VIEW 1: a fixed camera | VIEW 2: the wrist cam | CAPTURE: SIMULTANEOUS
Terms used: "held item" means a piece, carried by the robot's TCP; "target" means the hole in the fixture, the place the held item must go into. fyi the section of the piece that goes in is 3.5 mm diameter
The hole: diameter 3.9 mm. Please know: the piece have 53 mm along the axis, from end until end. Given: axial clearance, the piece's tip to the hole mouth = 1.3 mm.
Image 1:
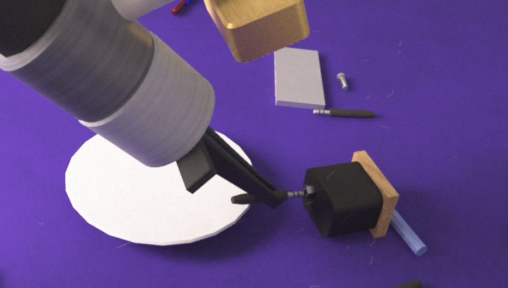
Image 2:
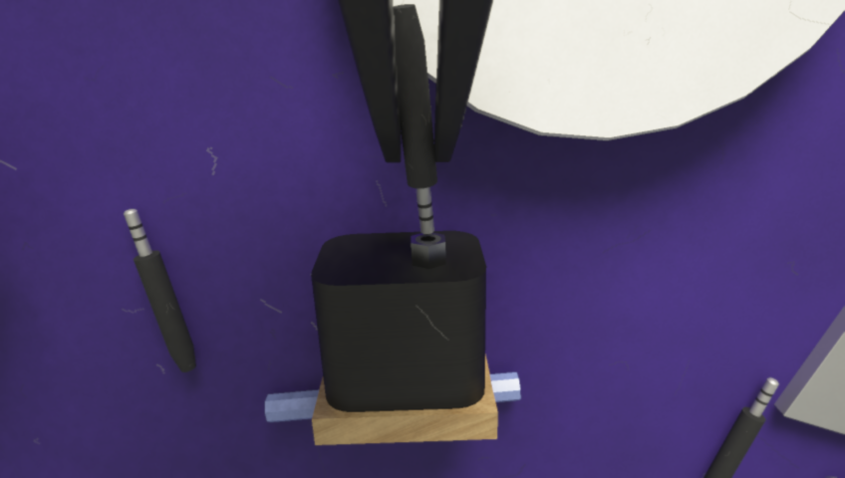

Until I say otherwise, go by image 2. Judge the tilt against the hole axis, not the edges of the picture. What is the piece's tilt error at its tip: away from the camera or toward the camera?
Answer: The tip is off by 9° away from the camera.
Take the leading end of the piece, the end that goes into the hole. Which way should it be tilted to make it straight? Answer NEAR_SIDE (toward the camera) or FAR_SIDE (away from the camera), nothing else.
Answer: NEAR_SIDE
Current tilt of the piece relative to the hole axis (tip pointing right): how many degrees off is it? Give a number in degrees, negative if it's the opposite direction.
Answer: 4
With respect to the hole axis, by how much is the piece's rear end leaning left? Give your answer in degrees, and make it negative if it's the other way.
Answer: 4
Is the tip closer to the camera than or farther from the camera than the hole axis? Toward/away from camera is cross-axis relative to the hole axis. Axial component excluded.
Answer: Farther
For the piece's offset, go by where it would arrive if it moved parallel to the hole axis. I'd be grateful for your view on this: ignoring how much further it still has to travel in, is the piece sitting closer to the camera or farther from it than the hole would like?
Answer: farther
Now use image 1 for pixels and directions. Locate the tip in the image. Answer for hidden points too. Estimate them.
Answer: (303, 193)
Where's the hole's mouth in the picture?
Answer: (305, 192)
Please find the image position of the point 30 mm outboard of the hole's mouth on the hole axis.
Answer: (263, 199)
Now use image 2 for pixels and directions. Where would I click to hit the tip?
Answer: (427, 232)
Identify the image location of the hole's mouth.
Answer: (428, 238)
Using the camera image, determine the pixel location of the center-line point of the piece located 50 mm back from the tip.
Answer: (405, 22)
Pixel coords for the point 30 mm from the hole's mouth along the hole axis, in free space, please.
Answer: (424, 117)
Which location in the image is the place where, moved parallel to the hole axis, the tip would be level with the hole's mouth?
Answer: (427, 237)
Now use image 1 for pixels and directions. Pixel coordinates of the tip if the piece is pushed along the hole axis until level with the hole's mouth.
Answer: (304, 193)
